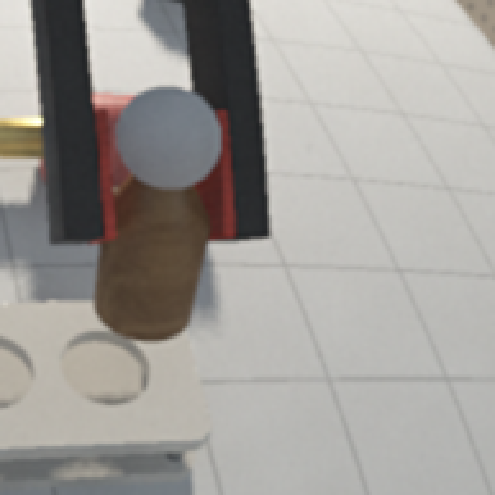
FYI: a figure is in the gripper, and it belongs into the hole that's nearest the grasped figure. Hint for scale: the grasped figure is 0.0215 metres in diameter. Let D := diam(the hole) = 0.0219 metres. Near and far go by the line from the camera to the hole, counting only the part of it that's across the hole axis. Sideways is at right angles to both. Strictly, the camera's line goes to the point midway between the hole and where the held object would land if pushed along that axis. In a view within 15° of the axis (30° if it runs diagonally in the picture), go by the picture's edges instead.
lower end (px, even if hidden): (142, 308)
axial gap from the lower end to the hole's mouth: 23.6 mm
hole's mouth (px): (105, 366)
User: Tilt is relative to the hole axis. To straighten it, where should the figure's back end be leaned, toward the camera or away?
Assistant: It should be leaned toward the camera.
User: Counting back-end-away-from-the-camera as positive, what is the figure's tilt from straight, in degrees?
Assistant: 4 degrees
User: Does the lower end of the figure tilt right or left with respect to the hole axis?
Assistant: right
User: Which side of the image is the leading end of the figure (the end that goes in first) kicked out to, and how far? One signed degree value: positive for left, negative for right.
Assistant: -6°
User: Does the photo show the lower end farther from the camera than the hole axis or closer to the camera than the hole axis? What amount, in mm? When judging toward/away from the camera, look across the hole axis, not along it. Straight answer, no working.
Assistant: 0.0 mm
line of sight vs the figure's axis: 47°
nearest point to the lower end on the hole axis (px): (124, 302)
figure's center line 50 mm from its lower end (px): (172, 110)
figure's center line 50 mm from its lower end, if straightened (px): (197, 128)
